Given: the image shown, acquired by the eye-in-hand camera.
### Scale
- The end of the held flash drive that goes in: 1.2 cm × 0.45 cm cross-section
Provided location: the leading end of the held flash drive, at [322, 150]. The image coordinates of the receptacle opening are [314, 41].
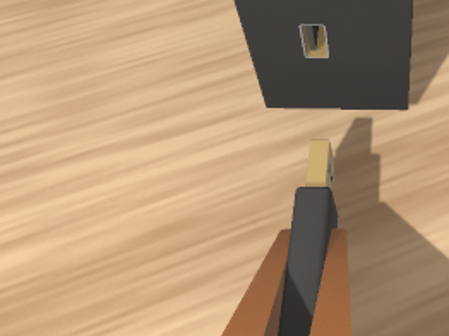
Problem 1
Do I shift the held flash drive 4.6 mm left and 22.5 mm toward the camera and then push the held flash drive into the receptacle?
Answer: Yes. It's already straight, so go ahead.
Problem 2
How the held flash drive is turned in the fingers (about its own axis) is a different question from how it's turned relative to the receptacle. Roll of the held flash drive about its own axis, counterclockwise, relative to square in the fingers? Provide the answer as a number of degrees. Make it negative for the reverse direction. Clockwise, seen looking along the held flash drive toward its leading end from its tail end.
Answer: 0
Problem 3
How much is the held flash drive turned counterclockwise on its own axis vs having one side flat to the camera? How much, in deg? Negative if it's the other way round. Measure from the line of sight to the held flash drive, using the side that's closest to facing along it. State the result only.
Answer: 9
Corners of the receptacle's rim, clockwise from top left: [300, 25], [323, 25], [327, 57], [306, 56]
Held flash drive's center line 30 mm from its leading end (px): [309, 287]
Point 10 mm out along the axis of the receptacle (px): [310, 80]
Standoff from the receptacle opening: 15.4 mm
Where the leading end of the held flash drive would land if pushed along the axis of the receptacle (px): [328, 93]
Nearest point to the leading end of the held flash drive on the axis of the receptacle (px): [307, 103]
